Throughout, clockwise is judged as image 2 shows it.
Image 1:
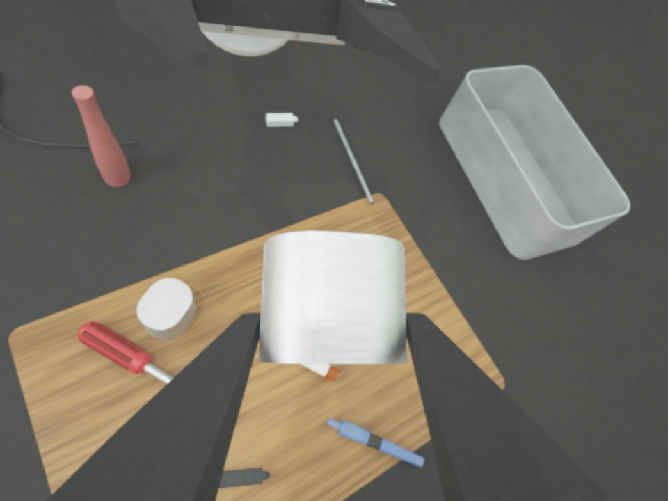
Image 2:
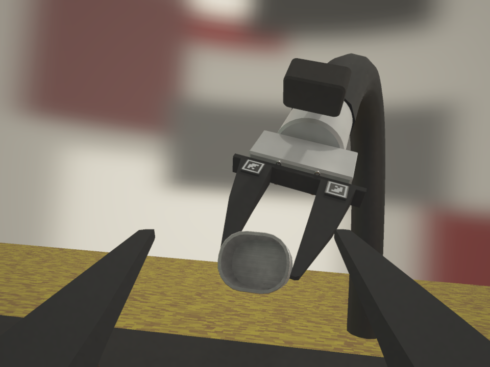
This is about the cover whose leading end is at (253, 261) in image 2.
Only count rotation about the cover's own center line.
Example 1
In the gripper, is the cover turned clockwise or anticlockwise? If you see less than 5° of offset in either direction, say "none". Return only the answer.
Anticlockwise
